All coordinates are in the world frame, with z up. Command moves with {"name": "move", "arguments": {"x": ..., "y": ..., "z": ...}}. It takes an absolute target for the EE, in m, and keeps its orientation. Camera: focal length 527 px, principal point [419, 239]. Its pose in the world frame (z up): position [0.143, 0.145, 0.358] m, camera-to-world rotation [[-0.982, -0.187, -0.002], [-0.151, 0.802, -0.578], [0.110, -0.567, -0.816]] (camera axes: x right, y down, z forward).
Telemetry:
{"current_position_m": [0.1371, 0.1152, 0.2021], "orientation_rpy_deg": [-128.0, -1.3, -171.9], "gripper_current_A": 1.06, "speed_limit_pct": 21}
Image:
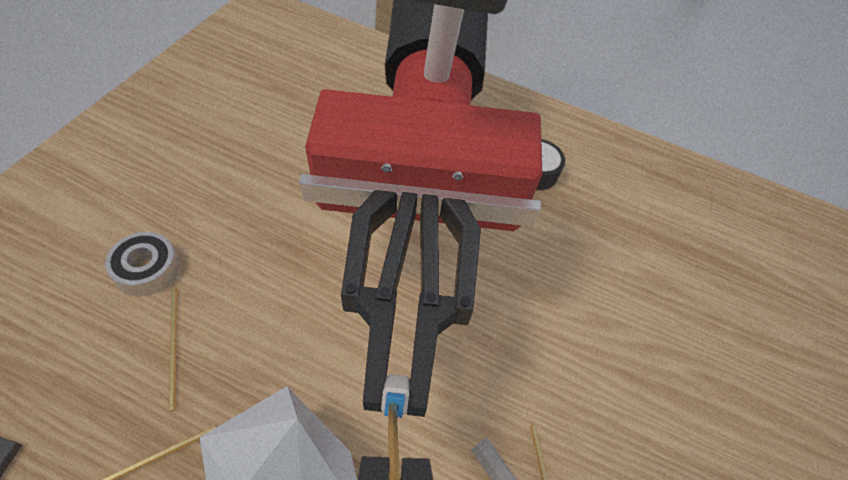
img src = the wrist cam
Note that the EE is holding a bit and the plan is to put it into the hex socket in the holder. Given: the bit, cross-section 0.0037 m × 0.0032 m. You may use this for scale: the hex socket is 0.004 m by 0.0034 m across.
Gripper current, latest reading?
1.06 A

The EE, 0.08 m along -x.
{"name": "move", "arguments": {"x": 0.0571, "y": 0.1152, "z": 0.2021}}

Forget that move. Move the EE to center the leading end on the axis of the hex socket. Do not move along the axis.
{"name": "move", "arguments": {"x": 0.1364, "y": 0.1155, "z": 0.2018}}
